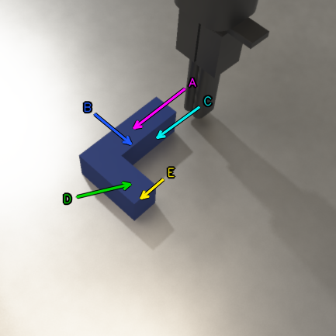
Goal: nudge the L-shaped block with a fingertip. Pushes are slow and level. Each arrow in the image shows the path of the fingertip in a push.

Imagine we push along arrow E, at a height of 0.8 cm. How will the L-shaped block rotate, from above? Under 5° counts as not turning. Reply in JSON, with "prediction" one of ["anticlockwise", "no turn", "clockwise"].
{"prediction": "clockwise"}
